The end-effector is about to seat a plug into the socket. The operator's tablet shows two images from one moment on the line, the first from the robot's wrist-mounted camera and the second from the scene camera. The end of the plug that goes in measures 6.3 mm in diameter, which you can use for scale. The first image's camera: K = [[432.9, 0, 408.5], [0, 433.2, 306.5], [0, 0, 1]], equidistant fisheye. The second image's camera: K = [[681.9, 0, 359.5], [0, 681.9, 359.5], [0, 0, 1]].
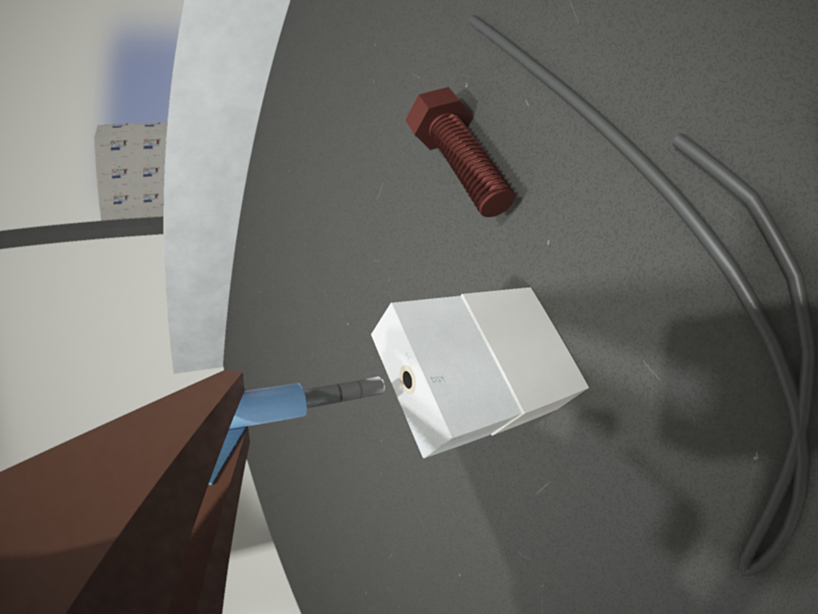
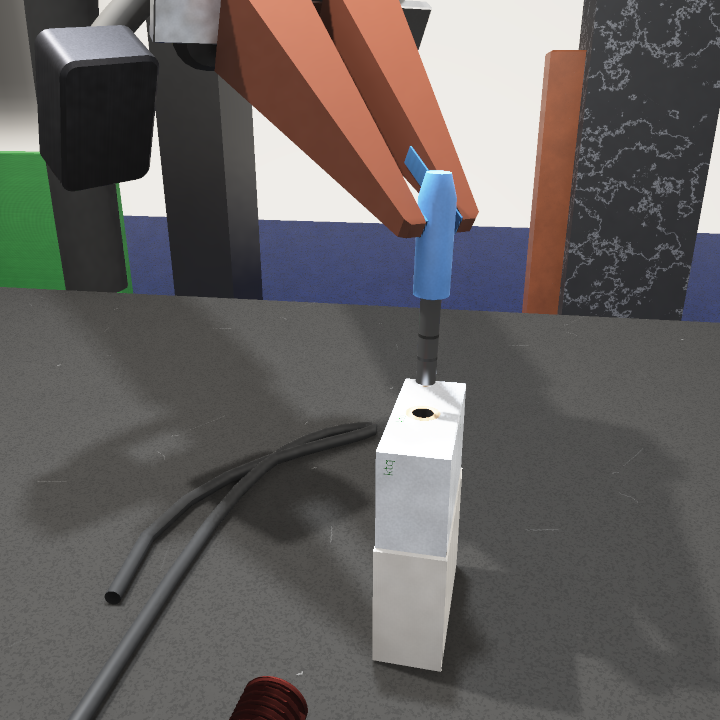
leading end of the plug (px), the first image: [382, 385]
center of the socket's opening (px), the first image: [407, 379]
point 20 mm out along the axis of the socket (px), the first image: [358, 390]
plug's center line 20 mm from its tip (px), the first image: [329, 394]
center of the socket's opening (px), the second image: [422, 413]
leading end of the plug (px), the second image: [425, 384]
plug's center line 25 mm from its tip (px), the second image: [430, 309]
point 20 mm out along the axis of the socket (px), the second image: [425, 355]
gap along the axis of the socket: 10.4 mm
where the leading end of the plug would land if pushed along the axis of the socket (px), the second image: [424, 413]
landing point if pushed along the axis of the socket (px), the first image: [406, 379]
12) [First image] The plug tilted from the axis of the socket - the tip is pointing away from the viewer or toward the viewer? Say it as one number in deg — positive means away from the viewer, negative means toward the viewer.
-2.0
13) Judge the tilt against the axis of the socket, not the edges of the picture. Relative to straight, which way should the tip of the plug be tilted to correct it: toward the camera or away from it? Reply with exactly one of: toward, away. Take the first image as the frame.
away
